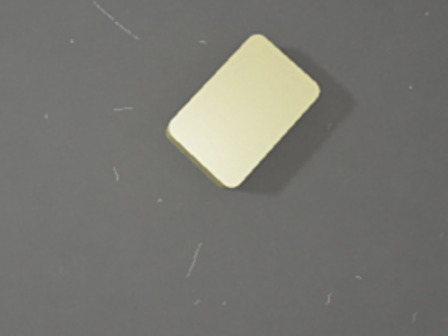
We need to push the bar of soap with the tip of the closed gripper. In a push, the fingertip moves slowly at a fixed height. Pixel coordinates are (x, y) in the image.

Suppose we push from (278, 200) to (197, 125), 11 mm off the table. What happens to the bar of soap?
It slides, and turns clockwise by about 45° (seen from above).
